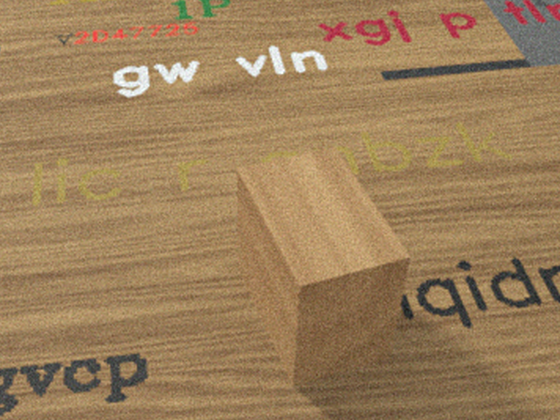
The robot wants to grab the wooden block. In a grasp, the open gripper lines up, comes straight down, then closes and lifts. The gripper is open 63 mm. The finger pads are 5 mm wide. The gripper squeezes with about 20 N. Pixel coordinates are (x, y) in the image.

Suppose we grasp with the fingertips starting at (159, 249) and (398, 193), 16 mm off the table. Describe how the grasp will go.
It's held firmly, and lifts cleanly.
